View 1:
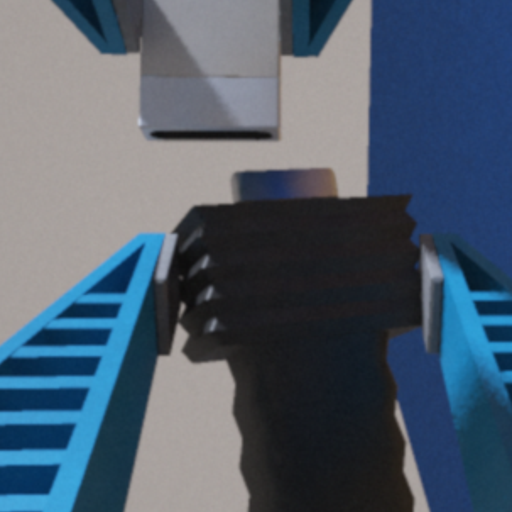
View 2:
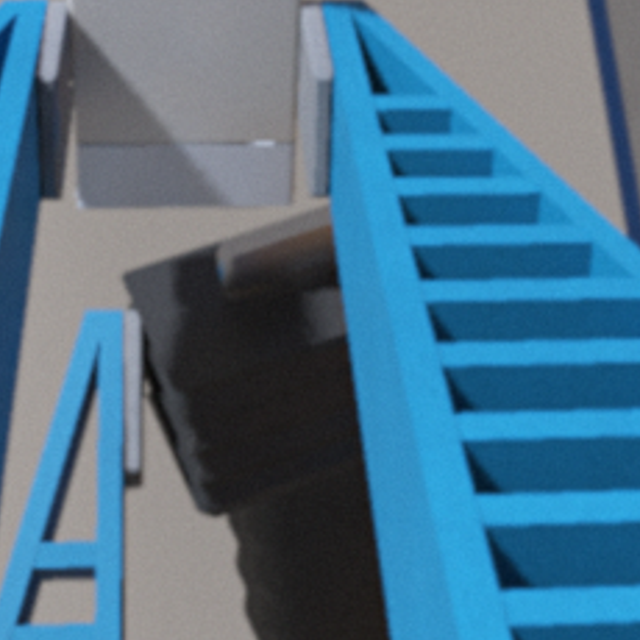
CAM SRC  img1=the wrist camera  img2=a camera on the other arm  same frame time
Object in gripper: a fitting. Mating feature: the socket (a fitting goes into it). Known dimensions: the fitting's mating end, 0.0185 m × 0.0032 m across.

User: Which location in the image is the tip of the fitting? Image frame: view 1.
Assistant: [282, 171]
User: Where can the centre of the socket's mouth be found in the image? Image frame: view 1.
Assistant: [211, 135]
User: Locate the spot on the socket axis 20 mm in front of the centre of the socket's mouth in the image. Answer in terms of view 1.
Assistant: [210, 251]
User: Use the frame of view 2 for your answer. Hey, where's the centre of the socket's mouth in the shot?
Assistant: [186, 186]
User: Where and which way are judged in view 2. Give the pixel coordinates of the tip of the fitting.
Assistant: [293, 226]
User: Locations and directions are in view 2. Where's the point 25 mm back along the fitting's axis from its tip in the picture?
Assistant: [315, 385]
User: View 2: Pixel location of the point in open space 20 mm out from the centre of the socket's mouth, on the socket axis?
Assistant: [186, 322]
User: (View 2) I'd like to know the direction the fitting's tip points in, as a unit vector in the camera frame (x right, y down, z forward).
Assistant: [-0.09, -0.83, -0.55]
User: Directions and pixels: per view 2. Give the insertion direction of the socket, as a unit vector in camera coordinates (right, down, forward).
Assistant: [0.04, -0.84, -0.55]
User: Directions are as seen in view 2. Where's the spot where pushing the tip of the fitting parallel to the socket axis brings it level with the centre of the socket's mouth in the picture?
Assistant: [294, 183]
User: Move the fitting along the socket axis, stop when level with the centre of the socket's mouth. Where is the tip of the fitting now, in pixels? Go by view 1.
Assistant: [282, 136]
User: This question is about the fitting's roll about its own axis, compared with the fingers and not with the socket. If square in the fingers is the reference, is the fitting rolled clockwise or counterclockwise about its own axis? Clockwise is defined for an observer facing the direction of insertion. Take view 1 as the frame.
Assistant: Clockwise
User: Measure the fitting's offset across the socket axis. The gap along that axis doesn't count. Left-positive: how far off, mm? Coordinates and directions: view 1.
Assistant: -12 mm
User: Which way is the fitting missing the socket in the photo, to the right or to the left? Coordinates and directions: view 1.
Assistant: It's missing it to the right.
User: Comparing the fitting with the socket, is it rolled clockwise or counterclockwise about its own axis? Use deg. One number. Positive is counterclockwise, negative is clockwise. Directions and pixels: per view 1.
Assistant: -18
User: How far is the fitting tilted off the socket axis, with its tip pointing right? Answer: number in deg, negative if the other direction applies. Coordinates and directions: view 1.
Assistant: -8
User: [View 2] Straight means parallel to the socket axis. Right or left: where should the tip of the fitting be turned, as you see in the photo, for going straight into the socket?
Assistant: right
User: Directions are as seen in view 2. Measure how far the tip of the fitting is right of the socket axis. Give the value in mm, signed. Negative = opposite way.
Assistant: 12
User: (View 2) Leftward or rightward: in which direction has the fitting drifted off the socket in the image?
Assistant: Rightward
